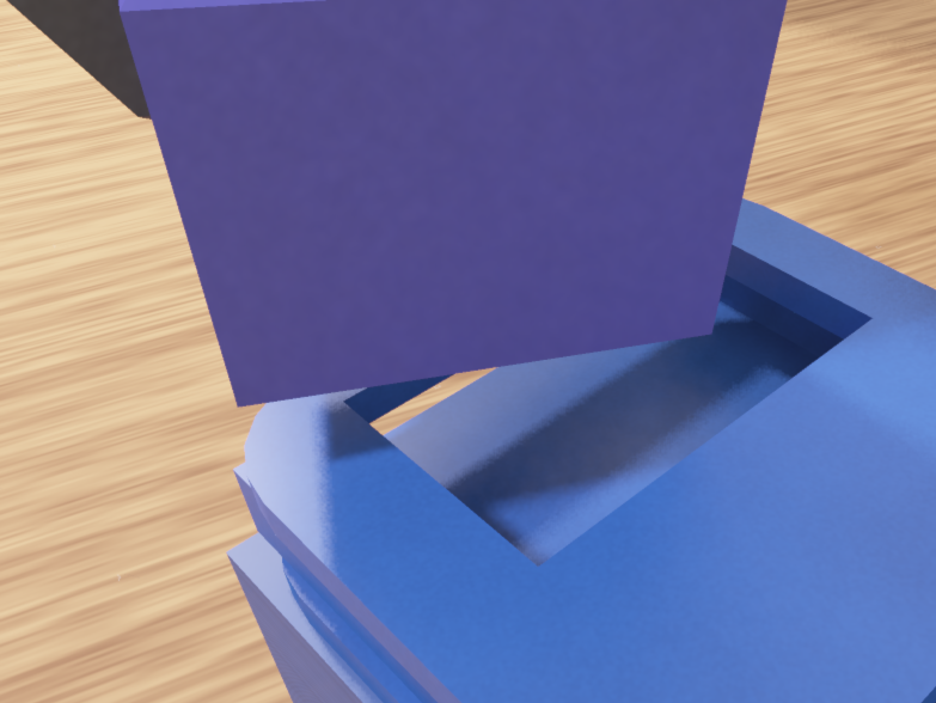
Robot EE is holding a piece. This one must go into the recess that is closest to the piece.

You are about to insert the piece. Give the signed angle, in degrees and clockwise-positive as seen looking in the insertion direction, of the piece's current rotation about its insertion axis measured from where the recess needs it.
+27.0°

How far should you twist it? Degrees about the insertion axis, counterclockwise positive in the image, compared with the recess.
+27.0

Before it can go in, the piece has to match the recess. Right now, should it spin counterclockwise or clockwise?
counterclockwise

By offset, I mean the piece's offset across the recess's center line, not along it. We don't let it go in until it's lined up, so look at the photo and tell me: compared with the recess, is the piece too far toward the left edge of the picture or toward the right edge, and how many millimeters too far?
Toward the left edge, 20 mm

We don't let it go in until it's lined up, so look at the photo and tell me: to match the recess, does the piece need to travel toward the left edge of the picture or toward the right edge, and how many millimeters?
Toward the right edge, 20 mm

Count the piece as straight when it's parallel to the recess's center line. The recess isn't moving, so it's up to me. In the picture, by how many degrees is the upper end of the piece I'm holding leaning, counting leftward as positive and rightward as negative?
-4.7°

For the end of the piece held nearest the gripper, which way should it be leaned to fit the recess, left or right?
left

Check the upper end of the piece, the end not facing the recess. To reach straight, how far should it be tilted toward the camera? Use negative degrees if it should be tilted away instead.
-5.0°

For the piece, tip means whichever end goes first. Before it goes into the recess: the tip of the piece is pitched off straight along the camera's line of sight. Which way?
Away from the lens
